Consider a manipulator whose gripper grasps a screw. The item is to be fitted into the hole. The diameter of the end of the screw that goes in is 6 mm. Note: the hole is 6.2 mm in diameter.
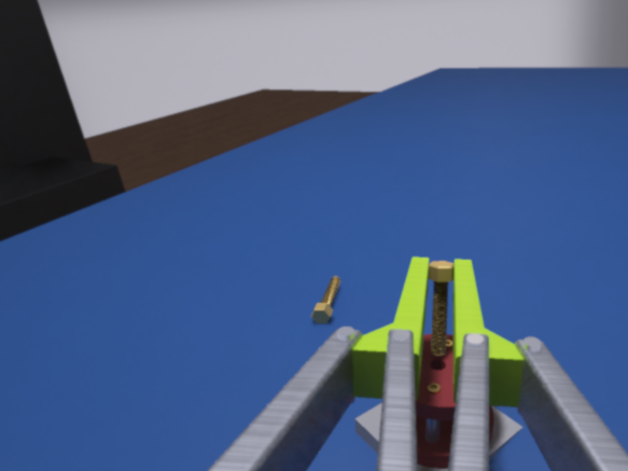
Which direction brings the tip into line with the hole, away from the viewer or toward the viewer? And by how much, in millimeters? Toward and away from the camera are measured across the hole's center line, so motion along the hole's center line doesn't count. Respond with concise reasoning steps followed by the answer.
Tip at [438, 352], hole at [437, 364]
Gap along the axis ≈ 1.7 mm
Pushed straight in, it lands at [438, 356]
Its miss has a component of 8.3 px away from the viewer
Scale that way ≈ 1.67 px/mm
Offset = 8.3 / 1.67 = 5.0 mm
So: toward, 5.0 mm
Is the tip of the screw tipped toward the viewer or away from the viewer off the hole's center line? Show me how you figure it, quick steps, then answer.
Tip at [438, 352]
30 mm back along its center line: [441, 275]
If it were straight, that would be at [441, 281]
The difference has a component of 8.1 px away from the viewer
At about 1.26 px/mm, that's 8.1 / 1.26 = 6.4 mm
Its tail end leans asin(6.4 / 30) = 12° that way, so its tip points toward the viewer
So: toward
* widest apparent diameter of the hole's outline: 17 px
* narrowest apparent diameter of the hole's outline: 11 px
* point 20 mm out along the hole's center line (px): [439, 317]
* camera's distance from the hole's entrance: 19.1 cm
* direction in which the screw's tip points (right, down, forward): [-0.04, 1.00, 0.07]
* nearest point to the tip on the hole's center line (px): [438, 361]
